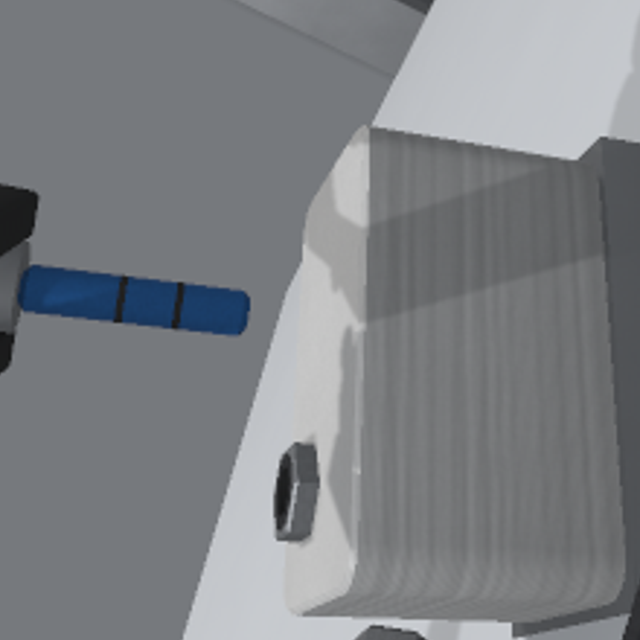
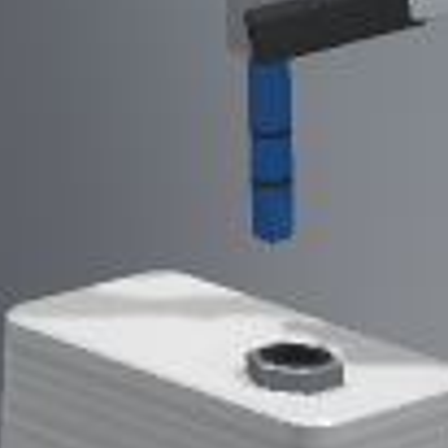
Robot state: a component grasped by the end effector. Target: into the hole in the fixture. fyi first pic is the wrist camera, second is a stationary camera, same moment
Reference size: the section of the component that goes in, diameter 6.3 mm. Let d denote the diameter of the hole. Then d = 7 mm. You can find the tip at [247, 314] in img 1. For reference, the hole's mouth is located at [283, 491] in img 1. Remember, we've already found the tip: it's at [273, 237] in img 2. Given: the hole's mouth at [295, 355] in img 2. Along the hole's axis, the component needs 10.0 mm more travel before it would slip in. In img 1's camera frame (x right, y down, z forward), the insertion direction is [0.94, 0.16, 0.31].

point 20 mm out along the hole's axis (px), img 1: [141, 482]
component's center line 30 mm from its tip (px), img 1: [21, 287]
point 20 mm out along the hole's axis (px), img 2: [304, 223]
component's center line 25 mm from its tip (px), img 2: [268, 77]
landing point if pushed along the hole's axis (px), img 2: [269, 301]
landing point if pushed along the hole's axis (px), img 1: [318, 322]
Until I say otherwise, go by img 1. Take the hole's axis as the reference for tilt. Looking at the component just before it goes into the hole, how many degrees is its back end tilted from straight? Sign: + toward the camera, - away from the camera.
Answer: -5°
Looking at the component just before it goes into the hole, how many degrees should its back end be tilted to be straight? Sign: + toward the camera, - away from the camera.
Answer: +5°
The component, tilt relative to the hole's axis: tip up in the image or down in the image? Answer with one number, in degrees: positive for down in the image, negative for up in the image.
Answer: 1
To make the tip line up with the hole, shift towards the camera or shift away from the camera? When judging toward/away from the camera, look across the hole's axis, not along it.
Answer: away
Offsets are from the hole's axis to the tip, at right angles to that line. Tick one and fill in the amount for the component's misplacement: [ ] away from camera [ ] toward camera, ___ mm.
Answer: Toward camera, 10 mm
